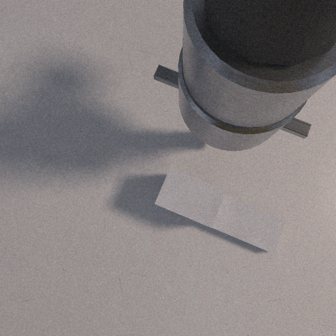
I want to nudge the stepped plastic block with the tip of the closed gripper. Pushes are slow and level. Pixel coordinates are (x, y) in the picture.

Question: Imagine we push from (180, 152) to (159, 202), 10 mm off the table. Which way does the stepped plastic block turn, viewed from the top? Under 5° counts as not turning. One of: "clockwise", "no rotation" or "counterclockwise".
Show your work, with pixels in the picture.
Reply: In the picture, it goes mostly down.
The center of mass is at (206, 205).
The push's line passes left of the center of mass.
Pushing down, left of the center of mass, turns it counterclockwise.
Answer: counterclockwise
